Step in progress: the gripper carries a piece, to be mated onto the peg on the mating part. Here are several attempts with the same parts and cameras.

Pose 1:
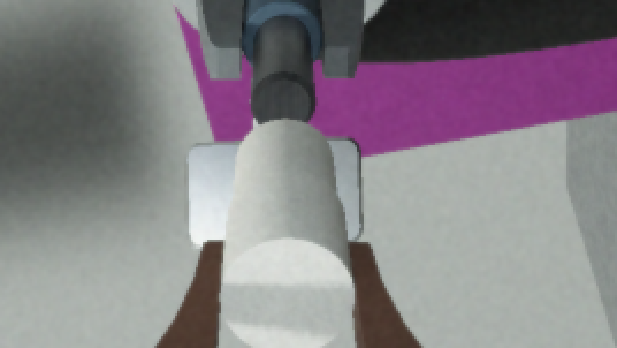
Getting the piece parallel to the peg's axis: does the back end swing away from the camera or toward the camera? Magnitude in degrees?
0°
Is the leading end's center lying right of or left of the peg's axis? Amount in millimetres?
0.0 mm
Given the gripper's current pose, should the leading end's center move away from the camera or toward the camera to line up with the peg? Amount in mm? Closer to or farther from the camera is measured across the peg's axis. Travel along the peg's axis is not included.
0.0 mm
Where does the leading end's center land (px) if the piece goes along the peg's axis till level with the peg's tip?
[283, 105]

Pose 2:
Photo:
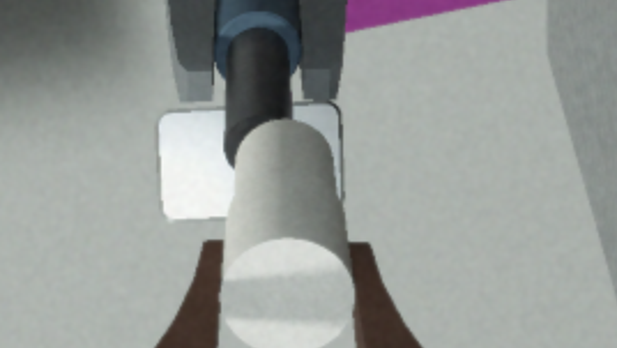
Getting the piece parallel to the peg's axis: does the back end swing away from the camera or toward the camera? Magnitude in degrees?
away, 6°
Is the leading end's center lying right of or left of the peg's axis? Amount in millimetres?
right, 4.3 mm
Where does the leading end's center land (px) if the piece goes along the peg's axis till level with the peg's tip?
[283, 150]

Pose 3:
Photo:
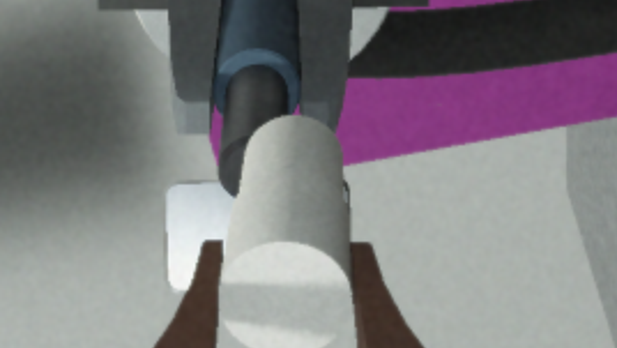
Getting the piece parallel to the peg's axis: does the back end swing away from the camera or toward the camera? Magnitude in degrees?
toward, 1°
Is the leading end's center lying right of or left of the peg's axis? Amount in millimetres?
right, 7.1 mm
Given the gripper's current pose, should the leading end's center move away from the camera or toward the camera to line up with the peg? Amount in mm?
away, 2.4 mm
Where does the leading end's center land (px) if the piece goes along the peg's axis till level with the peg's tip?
[293, 159]

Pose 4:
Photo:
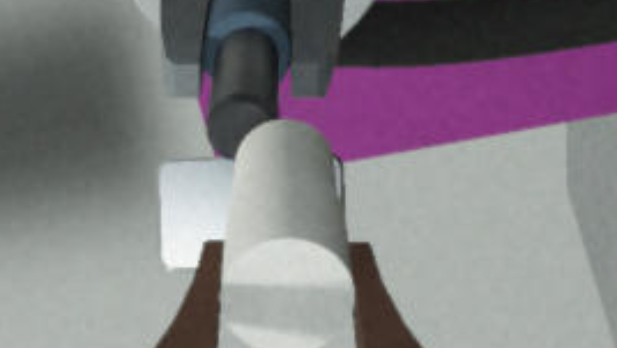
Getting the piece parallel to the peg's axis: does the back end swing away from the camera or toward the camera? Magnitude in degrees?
0°
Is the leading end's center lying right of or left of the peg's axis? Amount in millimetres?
right, 7.6 mm
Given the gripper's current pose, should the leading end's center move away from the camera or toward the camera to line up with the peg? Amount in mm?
toward, 5.5 mm
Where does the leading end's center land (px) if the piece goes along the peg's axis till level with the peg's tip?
[284, 159]

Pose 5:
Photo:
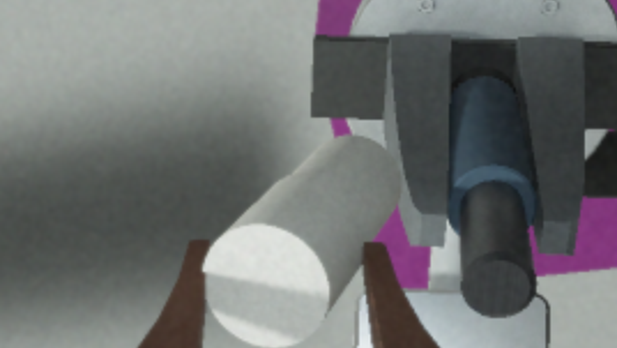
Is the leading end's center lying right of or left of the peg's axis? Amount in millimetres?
left, 25.9 mm
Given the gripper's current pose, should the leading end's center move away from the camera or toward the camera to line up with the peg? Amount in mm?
away, 20.1 mm
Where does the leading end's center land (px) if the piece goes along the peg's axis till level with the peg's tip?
[354, 179]

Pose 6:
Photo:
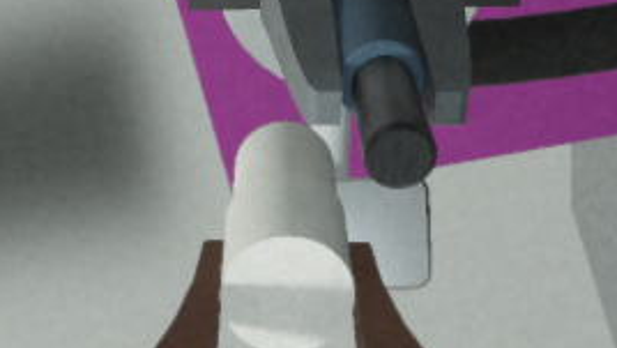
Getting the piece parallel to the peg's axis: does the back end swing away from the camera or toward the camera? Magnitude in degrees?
0°
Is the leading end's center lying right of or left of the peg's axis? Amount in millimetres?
left, 20.6 mm
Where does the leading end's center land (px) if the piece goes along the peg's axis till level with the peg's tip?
[284, 154]

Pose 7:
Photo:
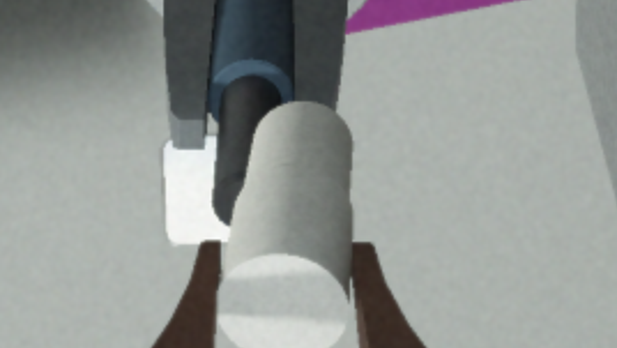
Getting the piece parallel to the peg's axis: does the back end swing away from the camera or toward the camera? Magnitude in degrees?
0°
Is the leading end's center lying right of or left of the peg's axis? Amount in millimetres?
right, 10.0 mm
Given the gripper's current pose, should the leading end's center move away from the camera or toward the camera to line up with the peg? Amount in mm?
away, 12.9 mm
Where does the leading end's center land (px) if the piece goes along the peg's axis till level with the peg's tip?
[302, 142]

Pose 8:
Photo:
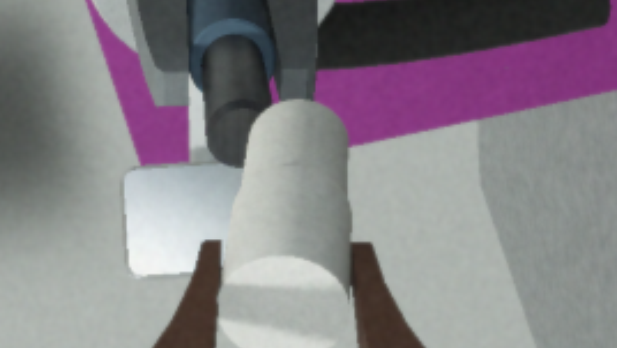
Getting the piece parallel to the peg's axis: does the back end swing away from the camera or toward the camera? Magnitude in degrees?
toward, 6°
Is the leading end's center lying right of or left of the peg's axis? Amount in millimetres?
right, 9.5 mm
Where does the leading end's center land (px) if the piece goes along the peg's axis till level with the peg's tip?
[296, 134]
